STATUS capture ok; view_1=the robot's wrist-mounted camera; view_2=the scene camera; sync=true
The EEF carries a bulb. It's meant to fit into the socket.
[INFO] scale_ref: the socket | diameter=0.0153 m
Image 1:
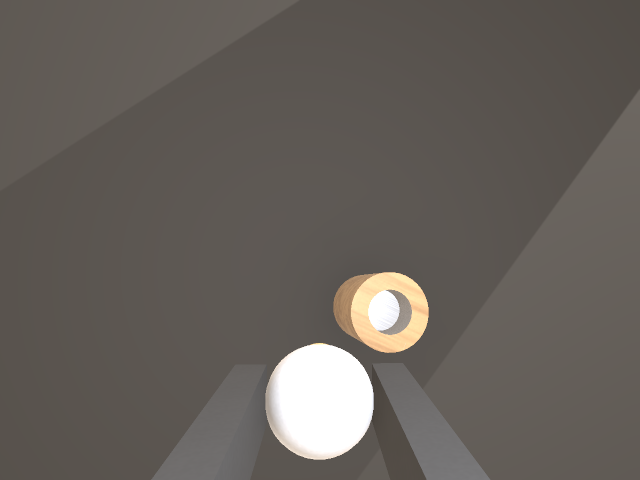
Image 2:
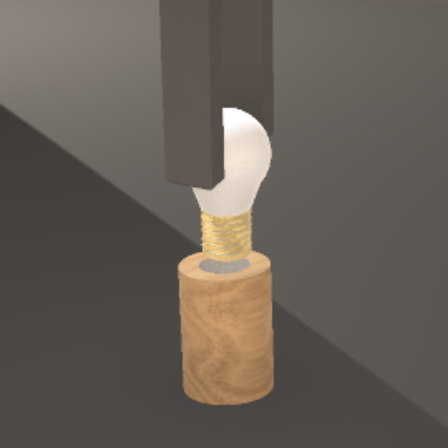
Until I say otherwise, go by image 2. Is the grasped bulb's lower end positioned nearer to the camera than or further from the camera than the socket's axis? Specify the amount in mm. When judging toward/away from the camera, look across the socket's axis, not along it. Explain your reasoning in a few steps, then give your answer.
Image 2: leading end at (226, 250), socket at (224, 264)
Image 1: leading end at (319, 365), socket at (390, 312)
Let g be the gap along the axis, d the offset away from image 2's camera, and s the offset to the right in image 2
s ≈ 0.9 mm
In image 2 it looks 3.8 mm out along the axis: 0.94 g + 0.35 d = 3.8
In image 1 it looks -17.4 mm out along the axis: 0.29 g + 0.74 d + 0.61 s = -17.4
Solving: g = 15.3 mm, d = -30.3 mm
Final answer: nearer, 30.3 mm
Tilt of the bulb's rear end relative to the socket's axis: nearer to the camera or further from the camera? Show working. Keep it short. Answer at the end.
If it were straight, the bulb would be seen about 70° from end-on
It's seen about 62° from end-on
Its rear end leans 70 - 62 = 8° nearer to the camera, so its leading end points further from the camera
Final answer: nearer
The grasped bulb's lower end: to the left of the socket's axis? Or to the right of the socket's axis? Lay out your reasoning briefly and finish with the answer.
Leading end at (226, 250), socket at (224, 264)
Gap along the axis ≈ 15.2 mm
Pushed straight in, it lands at (228, 302)
Its miss has a component of 3.0 px to the right
Scale that way ≈ 3.49 px/mm
Offset = 3.0 / 3.49 = 0.9 mm
Final answer: right
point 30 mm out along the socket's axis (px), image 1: (421, 318)
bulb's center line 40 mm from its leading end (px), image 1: (319, 417)
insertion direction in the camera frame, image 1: [-0.13, 0.08, 0.99]
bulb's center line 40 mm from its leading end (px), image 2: (224, 117)
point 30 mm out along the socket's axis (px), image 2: (220, 167)
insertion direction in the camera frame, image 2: [0.01, 0.96, 0.26]
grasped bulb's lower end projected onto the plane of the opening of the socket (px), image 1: (313, 357)
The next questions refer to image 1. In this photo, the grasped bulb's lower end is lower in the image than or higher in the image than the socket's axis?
lower
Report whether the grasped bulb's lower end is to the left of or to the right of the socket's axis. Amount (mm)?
left, 26.2 mm
